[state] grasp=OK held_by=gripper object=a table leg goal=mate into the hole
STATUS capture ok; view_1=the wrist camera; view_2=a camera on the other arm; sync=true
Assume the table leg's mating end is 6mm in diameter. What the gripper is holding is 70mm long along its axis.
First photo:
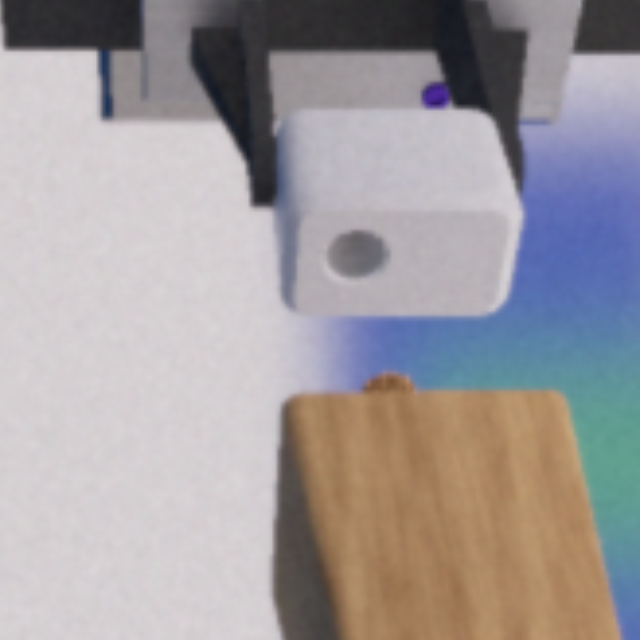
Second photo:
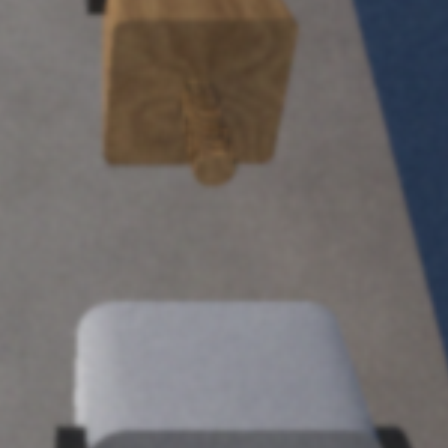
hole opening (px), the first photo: (356, 257)
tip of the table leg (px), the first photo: (386, 394)
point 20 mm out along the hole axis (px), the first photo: (373, 365)
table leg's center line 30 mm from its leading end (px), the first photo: (435, 601)
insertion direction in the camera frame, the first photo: [-0.03, -0.66, 0.75]
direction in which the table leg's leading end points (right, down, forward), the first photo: [-0.05, -0.59, 0.80]
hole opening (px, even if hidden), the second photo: (249, 347)
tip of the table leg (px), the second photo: (215, 171)
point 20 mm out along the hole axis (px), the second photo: (222, 239)
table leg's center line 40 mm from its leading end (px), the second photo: (176, 11)
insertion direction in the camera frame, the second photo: [0.00, 0.59, -0.81]
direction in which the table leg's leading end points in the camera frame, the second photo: [0.02, 0.66, -0.75]
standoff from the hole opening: 29.3 mm
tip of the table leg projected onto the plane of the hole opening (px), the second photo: (254, 320)
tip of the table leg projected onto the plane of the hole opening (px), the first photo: (358, 229)

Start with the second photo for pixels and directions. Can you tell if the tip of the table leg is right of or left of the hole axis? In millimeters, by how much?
right, 1.3 mm

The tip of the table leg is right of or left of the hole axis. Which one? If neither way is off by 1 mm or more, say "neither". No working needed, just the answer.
right

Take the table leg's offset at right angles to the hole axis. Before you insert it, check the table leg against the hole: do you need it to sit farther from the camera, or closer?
Farther

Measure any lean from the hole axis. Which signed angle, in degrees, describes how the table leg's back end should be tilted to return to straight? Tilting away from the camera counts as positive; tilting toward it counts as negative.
+5°

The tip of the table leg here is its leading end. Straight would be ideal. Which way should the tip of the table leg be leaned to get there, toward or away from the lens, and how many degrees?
Toward the lens, 5°
